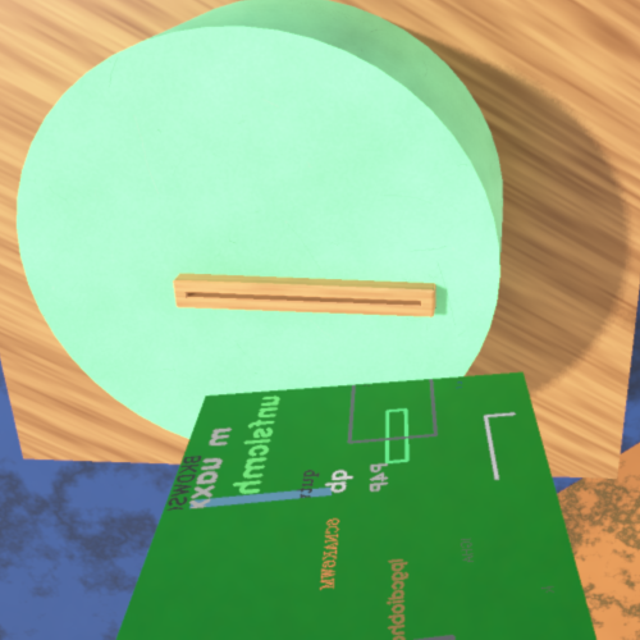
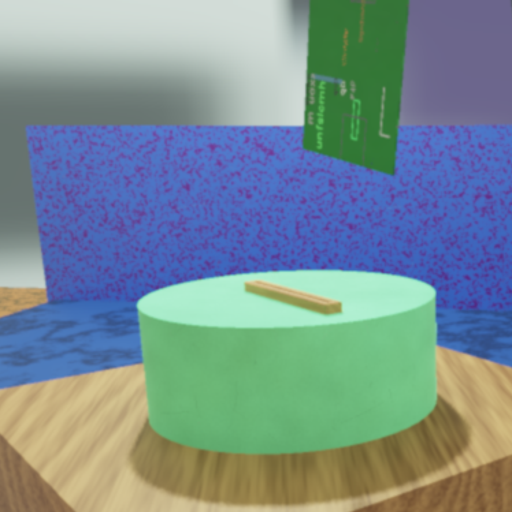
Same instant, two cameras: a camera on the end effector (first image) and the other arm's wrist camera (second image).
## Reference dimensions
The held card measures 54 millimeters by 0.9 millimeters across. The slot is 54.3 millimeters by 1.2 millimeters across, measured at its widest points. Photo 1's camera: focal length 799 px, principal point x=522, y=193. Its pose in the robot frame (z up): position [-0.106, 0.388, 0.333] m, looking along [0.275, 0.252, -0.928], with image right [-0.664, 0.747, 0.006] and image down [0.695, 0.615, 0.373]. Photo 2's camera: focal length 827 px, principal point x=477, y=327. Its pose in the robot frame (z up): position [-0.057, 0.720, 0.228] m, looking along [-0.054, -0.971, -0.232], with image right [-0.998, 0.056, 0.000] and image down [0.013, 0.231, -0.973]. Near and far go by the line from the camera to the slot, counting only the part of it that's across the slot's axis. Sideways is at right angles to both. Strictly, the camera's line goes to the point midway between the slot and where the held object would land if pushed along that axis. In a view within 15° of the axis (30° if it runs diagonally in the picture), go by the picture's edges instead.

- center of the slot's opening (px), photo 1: x=304, y=299
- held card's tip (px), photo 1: x=369, y=384
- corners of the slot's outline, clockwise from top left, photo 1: x=191, y=293, x=416, y=301, x=416, y=306, x=192, y=297
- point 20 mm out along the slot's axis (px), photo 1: x=280, y=346
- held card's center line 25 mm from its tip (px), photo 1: x=364, y=483
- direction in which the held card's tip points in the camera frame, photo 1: [-0.15, -0.35, 0.92]
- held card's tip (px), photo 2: x=345, y=161
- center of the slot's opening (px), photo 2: x=289, y=290
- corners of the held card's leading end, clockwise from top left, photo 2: x=304, y=149, x=306, y=149, x=391, y=175, x=389, y=175
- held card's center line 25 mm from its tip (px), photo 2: x=350, y=87
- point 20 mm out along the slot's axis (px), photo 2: x=287, y=237
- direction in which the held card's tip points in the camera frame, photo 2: [-0.12, 0.94, 0.32]
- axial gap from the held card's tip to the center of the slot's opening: 47.9 mm
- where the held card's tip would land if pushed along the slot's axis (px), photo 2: x=350, y=296
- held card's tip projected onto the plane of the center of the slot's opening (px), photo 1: x=405, y=260
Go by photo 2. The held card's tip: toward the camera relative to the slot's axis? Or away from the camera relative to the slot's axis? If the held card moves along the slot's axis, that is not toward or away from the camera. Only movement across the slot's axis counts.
toward
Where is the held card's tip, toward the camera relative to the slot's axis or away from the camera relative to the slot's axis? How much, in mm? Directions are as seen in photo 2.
toward, 14.3 mm
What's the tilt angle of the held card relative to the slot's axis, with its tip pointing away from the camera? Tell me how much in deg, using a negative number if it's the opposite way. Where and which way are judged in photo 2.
6
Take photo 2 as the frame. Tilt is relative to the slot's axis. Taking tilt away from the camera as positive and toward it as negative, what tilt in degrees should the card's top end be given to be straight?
+6°
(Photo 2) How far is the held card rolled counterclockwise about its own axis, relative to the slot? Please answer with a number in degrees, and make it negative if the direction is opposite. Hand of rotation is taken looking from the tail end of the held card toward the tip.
2
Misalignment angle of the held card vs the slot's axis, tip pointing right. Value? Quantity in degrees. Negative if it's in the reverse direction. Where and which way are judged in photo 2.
-6
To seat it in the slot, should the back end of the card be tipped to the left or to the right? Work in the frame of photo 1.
left
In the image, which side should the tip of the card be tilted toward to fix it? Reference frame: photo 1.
Right
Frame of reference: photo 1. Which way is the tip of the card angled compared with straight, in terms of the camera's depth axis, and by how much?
Away from the camera, 4°
